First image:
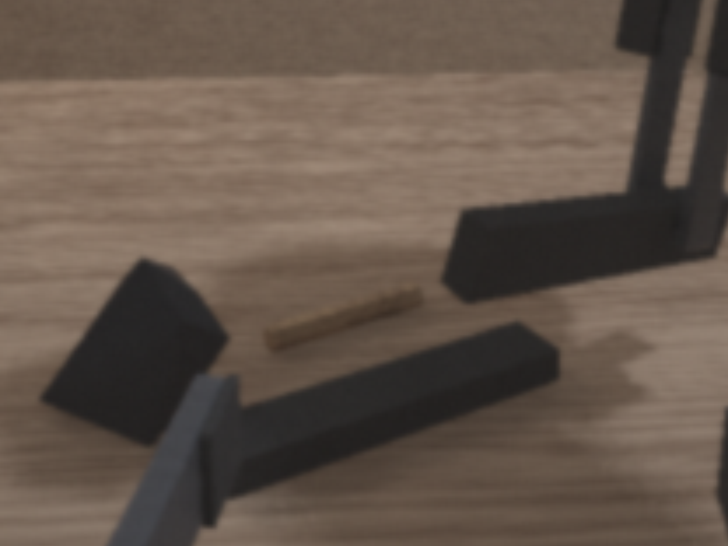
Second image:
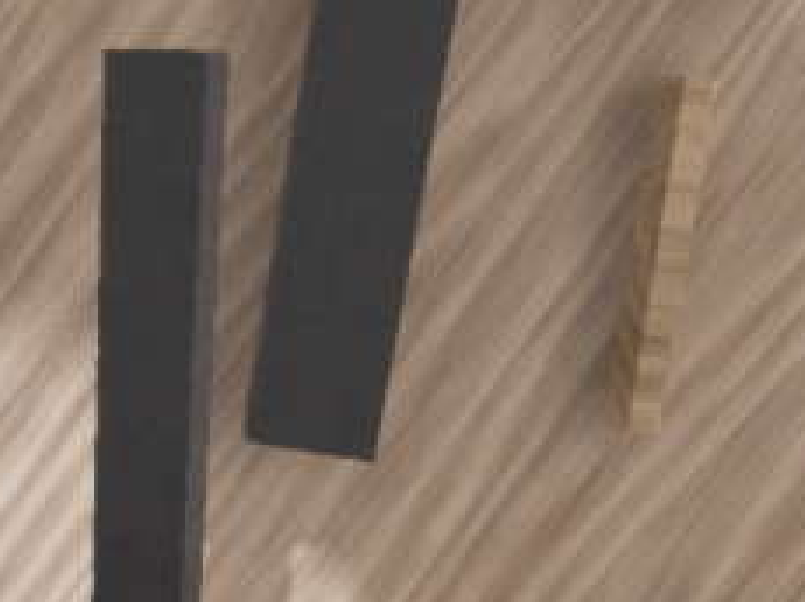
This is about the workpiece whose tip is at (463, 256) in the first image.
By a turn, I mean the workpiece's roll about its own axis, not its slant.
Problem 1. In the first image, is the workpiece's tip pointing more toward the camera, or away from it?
toward
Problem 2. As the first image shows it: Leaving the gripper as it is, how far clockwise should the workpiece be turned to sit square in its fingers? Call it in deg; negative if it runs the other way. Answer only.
-9
